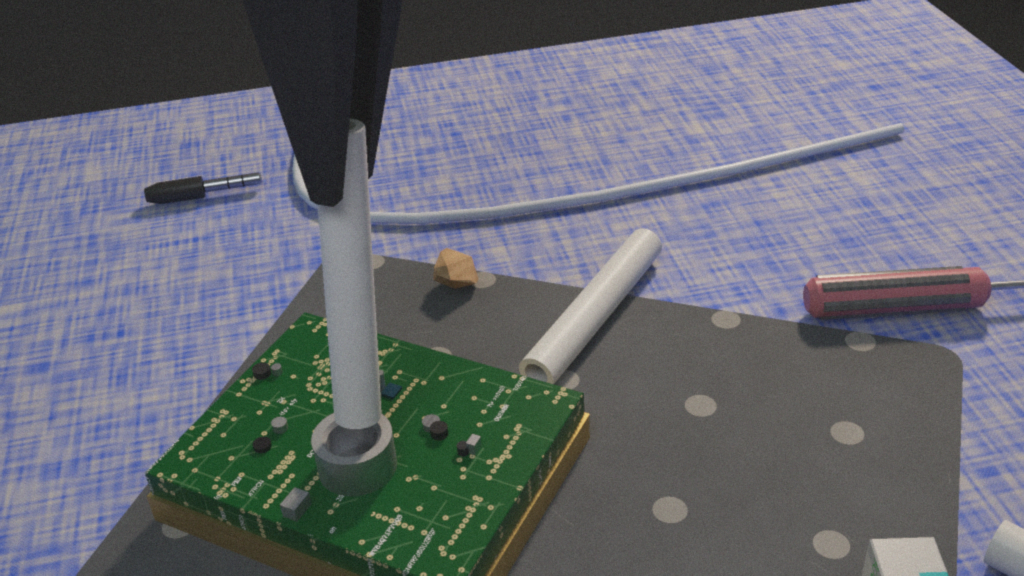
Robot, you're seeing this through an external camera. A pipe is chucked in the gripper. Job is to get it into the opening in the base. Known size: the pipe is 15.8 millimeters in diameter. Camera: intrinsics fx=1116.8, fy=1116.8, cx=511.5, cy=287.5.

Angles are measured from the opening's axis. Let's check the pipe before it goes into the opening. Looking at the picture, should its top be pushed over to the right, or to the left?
Left

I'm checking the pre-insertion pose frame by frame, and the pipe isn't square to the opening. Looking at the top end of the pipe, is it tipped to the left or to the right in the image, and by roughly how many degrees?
To the right, about 6°

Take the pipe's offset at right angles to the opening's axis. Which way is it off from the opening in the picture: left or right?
Right

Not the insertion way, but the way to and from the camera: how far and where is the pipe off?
3 mm too far from the camera

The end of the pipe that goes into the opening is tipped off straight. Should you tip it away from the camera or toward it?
away

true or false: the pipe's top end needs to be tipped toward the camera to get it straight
true
